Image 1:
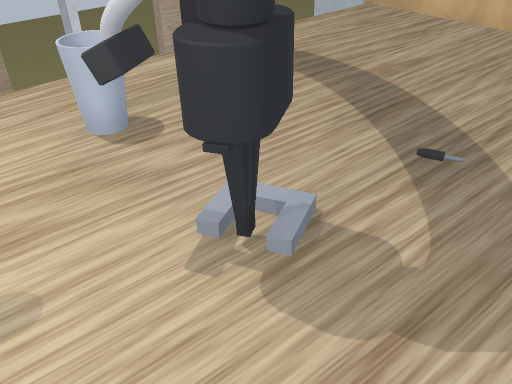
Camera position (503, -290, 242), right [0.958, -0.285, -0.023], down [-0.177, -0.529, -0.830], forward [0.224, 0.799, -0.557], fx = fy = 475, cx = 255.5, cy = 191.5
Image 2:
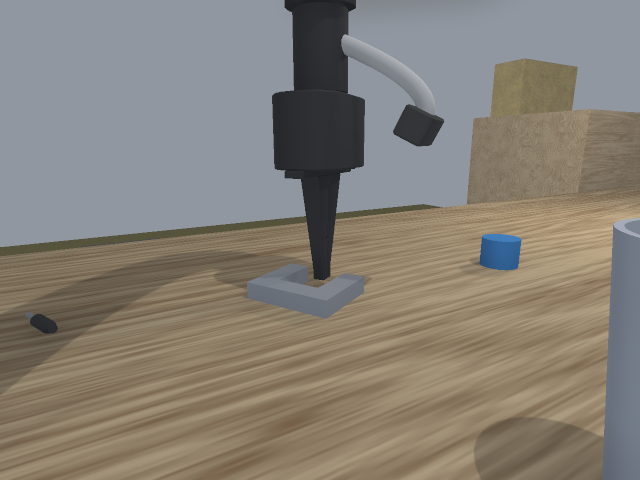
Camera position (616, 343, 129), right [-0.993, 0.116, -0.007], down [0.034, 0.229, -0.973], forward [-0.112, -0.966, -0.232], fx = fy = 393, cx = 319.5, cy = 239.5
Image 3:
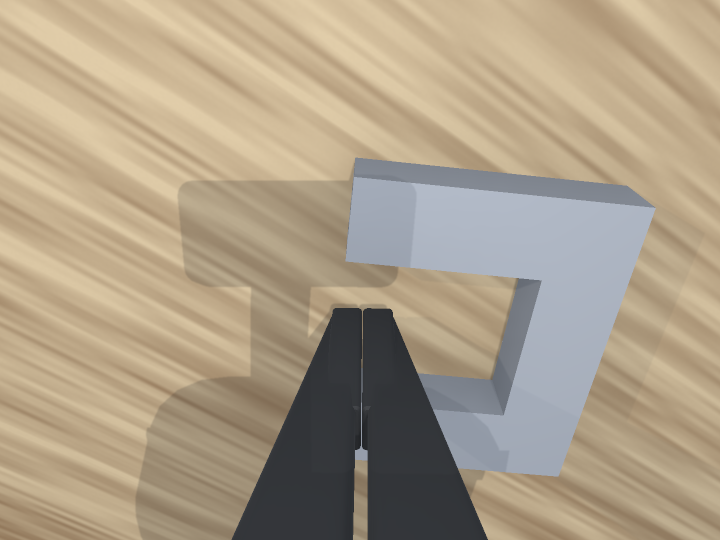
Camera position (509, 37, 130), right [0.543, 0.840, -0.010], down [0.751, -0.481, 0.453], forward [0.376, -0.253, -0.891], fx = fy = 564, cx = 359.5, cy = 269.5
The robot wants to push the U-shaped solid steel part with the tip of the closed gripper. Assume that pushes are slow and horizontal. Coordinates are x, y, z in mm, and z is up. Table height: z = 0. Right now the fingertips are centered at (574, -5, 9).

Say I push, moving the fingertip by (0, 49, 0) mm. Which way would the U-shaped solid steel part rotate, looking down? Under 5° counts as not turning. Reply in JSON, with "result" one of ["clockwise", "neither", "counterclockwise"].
{"result": "clockwise"}

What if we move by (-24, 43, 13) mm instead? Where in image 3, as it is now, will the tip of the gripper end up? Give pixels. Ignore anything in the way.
(476, 176)

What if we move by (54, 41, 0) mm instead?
(595, 398)

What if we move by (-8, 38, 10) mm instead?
(490, 242)

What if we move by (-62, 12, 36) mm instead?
(204, 128)

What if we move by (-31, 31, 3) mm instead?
(408, 165)
